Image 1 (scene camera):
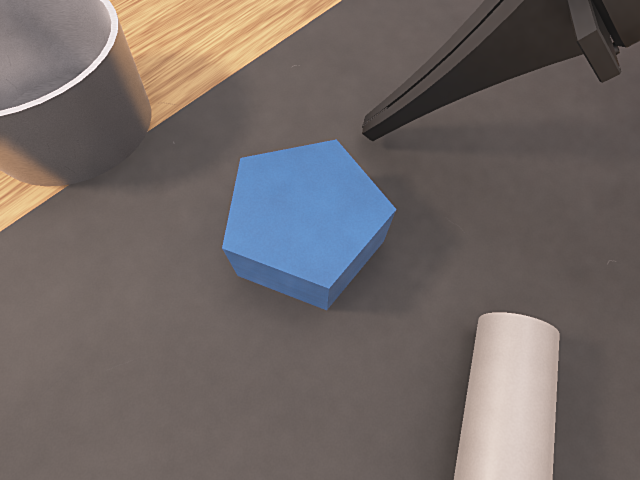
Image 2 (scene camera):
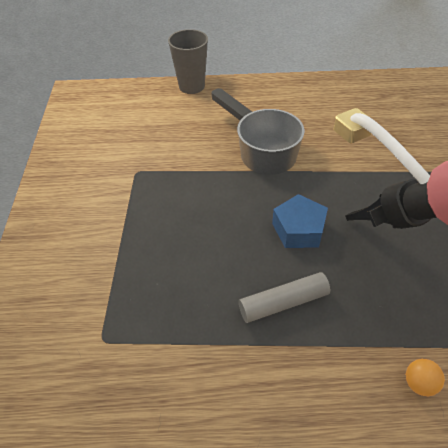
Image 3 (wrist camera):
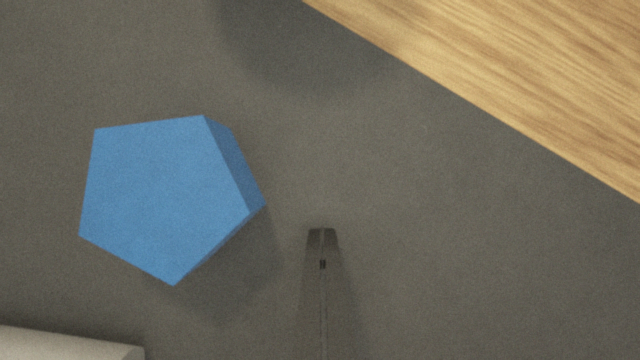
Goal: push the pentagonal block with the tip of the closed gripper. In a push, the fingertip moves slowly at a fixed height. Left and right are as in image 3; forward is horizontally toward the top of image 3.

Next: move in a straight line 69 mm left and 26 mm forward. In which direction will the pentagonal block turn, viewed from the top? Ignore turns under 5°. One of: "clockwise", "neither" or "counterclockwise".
counterclockwise

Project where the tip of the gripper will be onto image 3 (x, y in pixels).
[199, 186]

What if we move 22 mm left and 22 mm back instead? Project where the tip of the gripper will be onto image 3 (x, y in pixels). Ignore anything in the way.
[282, 269]
